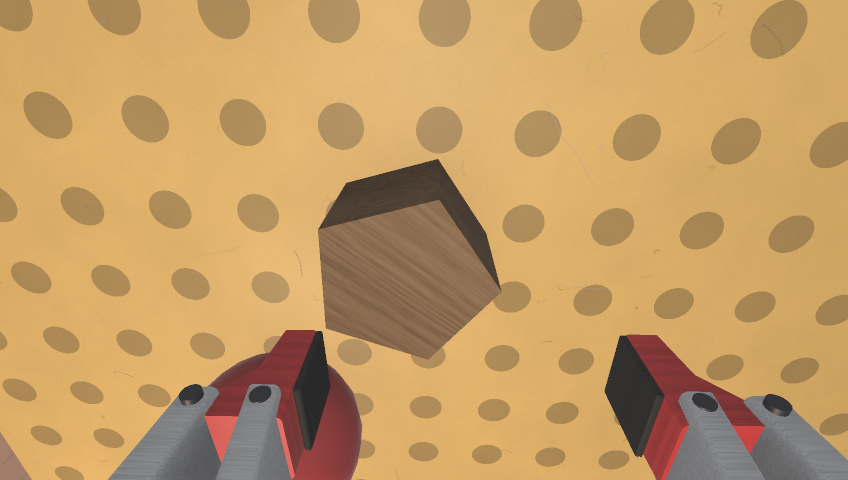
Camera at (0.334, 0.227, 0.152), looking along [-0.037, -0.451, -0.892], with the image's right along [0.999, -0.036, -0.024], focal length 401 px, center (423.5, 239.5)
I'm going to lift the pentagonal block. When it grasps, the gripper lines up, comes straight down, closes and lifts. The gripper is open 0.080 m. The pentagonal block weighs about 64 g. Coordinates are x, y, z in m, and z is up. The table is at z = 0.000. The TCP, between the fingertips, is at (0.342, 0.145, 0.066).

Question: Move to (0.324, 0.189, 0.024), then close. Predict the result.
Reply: It slips out as the fingers close.
